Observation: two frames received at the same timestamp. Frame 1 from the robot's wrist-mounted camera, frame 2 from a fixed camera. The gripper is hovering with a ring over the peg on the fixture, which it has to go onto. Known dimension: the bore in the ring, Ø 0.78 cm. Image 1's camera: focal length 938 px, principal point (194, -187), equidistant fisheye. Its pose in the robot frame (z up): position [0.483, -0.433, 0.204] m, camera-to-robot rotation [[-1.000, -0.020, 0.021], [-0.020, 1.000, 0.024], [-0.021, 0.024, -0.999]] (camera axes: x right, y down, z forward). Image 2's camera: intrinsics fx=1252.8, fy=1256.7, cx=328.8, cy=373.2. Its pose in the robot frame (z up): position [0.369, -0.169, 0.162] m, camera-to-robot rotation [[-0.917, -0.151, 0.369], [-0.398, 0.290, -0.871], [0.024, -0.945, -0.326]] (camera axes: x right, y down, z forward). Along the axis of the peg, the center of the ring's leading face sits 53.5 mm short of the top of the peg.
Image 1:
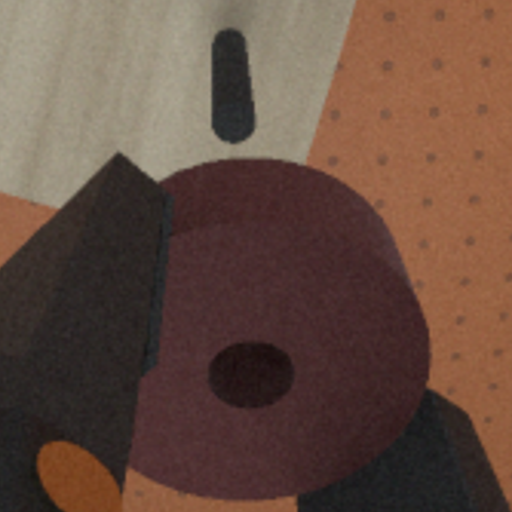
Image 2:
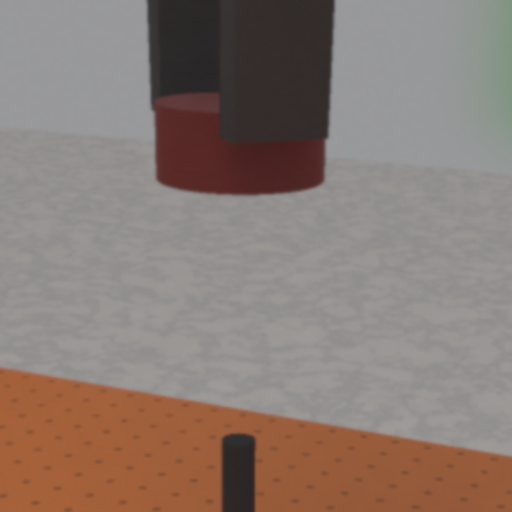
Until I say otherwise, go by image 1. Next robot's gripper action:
It's lined up and straight, so guide it straight on.
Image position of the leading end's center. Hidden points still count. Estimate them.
(246, 296)
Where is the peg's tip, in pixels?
(233, 123)
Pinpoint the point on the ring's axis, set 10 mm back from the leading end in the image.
(249, 349)
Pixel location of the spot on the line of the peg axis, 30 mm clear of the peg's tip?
(238, 203)
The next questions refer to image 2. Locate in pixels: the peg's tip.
(238, 439)
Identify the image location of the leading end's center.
(240, 179)
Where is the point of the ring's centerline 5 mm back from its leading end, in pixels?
(240, 153)
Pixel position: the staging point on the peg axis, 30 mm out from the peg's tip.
(238, 298)
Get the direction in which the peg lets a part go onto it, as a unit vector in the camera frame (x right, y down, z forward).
[-0.02, 0.95, 0.33]
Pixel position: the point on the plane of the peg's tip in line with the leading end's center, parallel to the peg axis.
(240, 439)
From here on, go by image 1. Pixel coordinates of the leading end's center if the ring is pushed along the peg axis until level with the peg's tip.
(235, 122)
